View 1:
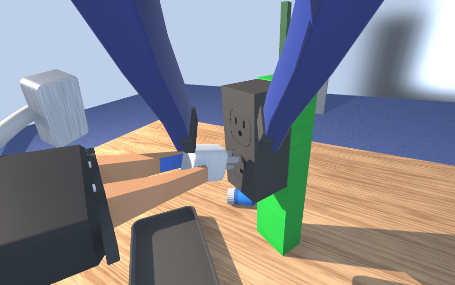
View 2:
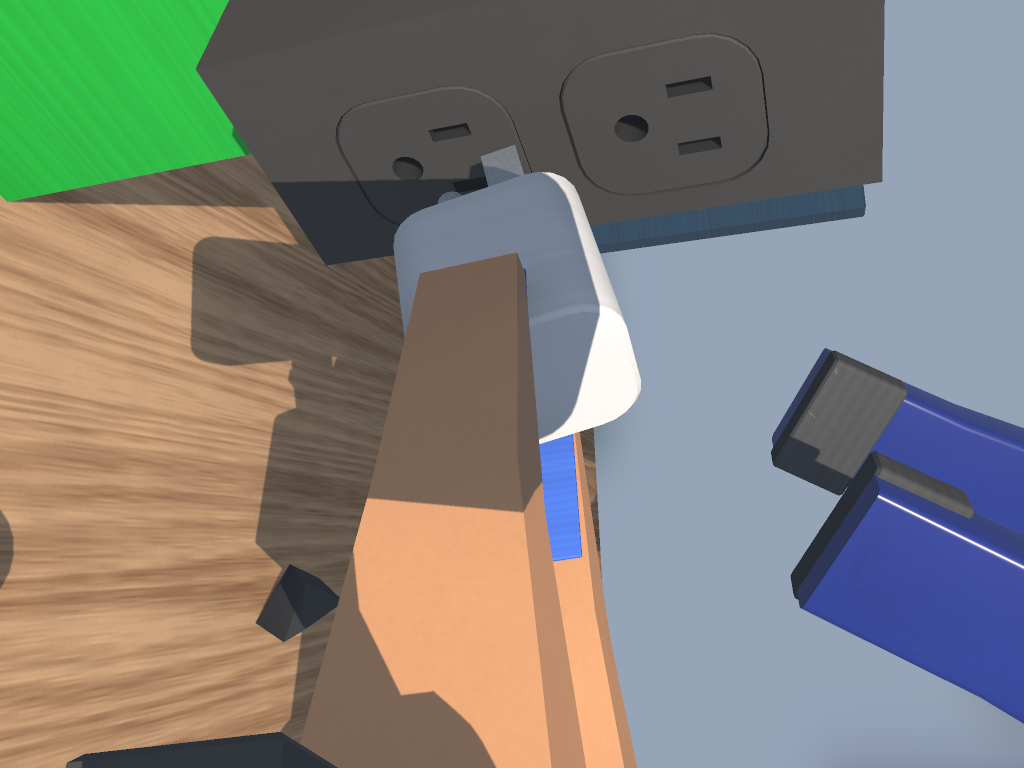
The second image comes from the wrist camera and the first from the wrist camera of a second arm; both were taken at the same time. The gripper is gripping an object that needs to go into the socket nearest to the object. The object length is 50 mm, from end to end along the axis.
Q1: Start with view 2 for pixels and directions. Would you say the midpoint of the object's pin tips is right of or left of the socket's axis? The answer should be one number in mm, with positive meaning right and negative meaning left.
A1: 9.1

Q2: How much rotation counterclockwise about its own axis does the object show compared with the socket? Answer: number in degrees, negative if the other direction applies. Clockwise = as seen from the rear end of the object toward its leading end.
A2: -1.7

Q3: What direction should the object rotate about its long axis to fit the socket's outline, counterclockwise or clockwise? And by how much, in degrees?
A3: Counterclockwise, 1.7 degrees

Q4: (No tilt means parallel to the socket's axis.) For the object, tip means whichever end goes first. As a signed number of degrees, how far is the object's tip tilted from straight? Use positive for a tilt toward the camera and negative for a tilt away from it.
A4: -10.5°

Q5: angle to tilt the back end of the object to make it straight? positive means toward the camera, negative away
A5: -10.5°

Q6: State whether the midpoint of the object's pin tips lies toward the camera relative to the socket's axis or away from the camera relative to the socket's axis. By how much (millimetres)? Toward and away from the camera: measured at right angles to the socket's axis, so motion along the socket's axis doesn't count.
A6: Toward, 4.1 mm

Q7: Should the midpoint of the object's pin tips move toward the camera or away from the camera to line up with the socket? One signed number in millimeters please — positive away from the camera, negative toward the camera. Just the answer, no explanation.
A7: 4.1

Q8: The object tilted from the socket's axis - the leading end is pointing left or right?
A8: Left

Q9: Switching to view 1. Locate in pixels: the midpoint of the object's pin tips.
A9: (234, 161)

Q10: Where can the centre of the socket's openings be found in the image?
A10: (241, 166)

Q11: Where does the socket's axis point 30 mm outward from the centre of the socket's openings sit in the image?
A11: (216, 176)

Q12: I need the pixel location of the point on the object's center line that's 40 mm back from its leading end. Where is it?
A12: (197, 163)

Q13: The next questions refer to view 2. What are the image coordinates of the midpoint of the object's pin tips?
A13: (481, 190)

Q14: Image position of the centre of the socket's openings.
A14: (436, 163)

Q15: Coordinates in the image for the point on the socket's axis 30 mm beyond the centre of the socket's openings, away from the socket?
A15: (410, 282)

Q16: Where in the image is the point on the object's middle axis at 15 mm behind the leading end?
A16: (494, 241)

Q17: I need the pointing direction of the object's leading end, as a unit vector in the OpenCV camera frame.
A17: [-0.16, -0.72, 0.67]

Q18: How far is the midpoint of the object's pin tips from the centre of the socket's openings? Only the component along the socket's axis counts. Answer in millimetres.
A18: 8.8 mm

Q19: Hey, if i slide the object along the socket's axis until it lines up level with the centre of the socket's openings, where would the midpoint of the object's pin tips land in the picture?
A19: (487, 157)

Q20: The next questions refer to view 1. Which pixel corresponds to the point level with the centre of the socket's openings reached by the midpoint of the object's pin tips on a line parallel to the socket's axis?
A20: (241, 158)

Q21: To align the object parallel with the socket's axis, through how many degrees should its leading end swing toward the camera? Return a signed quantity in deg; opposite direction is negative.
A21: 7.9

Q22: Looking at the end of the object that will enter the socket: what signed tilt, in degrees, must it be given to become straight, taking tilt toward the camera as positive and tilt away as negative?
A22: 7.9°

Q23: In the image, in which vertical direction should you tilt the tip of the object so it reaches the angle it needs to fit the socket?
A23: Up

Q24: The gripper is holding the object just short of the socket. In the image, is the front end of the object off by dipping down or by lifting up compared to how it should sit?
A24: down

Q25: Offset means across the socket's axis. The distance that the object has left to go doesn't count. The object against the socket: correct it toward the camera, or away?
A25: away

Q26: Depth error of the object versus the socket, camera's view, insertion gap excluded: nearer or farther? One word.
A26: nearer
